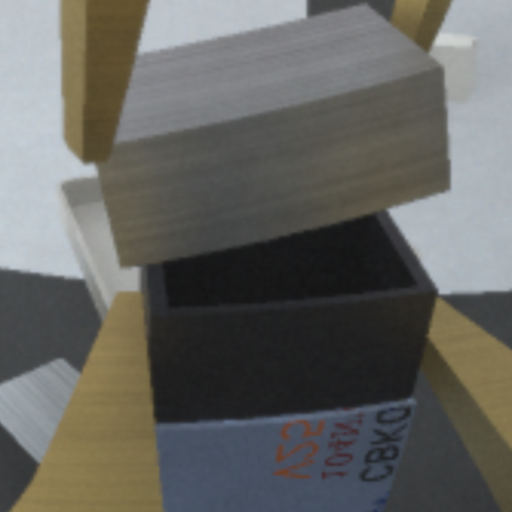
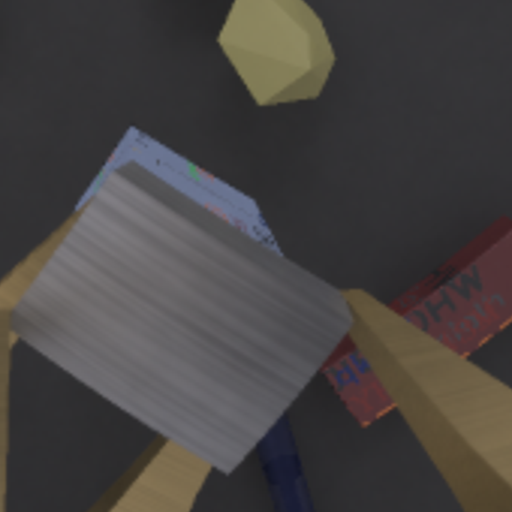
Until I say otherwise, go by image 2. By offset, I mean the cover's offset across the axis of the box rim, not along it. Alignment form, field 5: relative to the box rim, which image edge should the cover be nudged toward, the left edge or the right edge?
Left edge
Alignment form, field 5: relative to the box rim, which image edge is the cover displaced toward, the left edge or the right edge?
Right edge
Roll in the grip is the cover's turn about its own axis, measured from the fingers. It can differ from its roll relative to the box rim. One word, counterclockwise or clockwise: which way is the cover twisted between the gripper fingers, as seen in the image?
clockwise
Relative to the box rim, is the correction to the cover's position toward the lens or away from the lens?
Away from the lens
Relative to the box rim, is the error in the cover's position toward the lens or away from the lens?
Toward the lens
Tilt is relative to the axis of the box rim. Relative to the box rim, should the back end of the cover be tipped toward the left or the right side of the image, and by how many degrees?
Toward the right side, 8 degrees
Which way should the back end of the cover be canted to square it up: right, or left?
It should be canted right.
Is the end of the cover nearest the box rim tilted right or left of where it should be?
right
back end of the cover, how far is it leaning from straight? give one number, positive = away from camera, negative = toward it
-8°
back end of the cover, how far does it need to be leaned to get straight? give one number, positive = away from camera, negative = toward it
+8°
